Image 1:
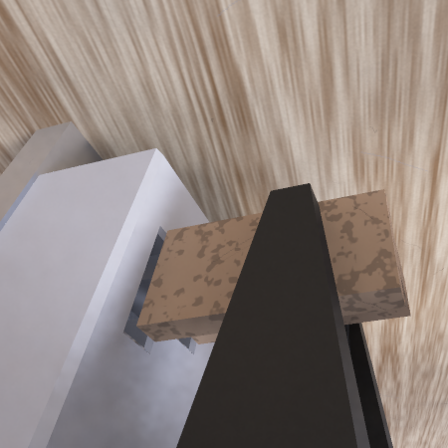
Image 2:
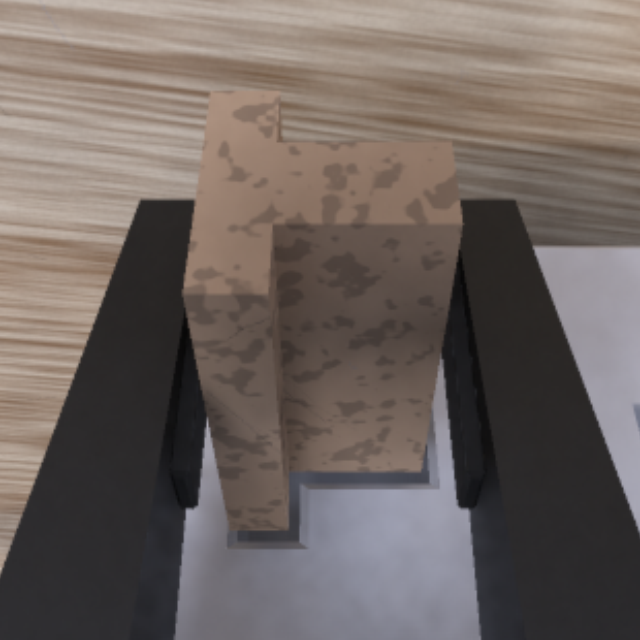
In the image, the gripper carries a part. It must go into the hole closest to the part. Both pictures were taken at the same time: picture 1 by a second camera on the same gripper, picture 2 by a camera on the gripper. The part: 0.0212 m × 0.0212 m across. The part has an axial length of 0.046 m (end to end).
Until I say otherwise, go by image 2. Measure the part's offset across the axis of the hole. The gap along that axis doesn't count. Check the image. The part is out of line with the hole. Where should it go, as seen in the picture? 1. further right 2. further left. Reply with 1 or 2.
1
